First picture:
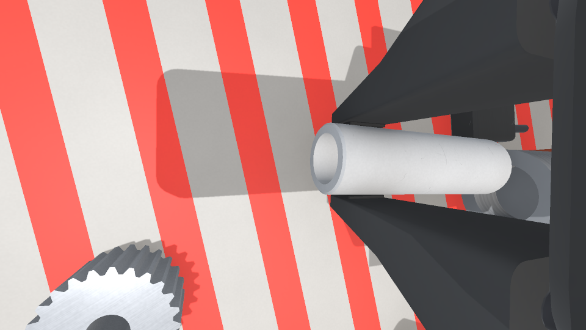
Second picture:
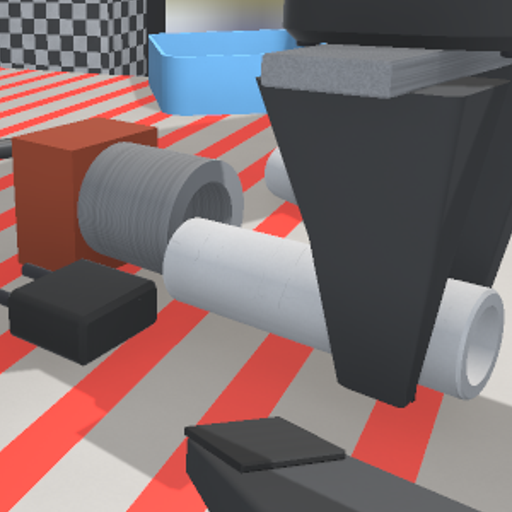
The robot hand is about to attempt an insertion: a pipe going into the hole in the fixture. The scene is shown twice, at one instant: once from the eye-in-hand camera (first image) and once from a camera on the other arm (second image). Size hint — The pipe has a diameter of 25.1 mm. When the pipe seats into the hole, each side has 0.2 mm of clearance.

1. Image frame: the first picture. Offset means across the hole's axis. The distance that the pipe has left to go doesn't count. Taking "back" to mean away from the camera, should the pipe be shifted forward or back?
forward
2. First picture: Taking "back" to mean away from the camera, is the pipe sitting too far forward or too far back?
too far back
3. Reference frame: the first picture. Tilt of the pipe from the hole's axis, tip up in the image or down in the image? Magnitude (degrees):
1° down
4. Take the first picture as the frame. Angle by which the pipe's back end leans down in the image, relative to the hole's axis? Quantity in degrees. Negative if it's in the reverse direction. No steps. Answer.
-1
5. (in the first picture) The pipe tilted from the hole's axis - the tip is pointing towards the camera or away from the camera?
away
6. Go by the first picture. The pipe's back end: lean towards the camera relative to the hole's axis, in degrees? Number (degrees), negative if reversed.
2
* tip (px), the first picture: [480, 166]
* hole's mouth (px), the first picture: [502, 193]
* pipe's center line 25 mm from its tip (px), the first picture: [440, 164]
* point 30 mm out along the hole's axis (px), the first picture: [451, 195]
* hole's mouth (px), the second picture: [207, 222]
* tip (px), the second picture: [190, 259]
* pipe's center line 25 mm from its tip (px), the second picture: [264, 281]
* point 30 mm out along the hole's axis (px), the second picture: [296, 246]
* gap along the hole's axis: 2.8 mm
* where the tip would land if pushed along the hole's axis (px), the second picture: [183, 257]
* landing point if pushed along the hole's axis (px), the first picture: [484, 166]
